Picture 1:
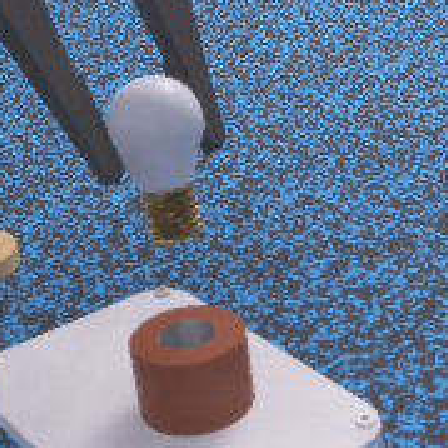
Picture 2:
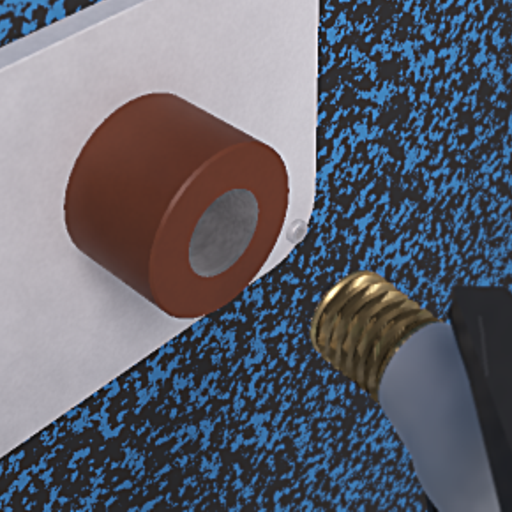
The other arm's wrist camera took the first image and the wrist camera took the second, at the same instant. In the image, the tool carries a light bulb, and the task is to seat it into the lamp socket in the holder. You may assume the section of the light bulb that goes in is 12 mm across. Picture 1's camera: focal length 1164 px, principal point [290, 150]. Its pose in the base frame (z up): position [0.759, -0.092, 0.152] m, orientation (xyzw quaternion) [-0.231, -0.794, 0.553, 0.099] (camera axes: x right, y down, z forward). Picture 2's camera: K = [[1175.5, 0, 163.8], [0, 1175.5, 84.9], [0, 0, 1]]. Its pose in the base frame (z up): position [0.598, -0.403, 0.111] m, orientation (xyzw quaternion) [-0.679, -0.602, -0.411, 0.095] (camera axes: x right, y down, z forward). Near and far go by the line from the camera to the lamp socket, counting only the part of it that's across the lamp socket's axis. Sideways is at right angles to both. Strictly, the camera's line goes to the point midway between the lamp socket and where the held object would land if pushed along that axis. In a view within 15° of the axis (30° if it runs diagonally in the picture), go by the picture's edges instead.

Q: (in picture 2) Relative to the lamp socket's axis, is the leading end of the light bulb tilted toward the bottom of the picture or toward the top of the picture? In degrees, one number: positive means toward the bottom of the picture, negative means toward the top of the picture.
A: -5

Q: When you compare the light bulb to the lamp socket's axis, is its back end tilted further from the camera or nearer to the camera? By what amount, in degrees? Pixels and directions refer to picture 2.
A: Nearer, 5°

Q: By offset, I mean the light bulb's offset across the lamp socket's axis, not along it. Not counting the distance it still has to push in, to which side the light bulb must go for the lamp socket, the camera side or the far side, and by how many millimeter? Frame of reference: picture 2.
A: To the far side, 3 mm.

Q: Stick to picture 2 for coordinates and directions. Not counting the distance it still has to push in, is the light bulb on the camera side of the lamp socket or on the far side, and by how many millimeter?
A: On the camera side, 3 mm.
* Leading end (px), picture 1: [177, 235]
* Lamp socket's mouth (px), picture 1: [187, 333]
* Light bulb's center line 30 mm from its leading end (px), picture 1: [150, 101]
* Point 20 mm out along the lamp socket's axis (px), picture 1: [174, 252]
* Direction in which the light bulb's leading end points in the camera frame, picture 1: [0.16, 0.95, 0.26]
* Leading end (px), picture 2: [344, 310]
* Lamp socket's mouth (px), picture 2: [224, 233]
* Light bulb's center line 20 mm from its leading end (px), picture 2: [473, 411]
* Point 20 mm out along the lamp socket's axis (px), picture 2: [339, 306]
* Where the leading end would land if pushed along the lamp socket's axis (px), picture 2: [212, 226]
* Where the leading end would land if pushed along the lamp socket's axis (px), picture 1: [190, 326]

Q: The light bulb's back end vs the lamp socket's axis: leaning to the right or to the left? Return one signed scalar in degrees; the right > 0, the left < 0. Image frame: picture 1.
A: -3

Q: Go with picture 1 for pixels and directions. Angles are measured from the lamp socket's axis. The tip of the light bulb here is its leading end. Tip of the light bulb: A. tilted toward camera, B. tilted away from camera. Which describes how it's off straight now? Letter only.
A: A

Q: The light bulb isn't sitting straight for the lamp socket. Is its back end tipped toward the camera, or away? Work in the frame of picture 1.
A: Away
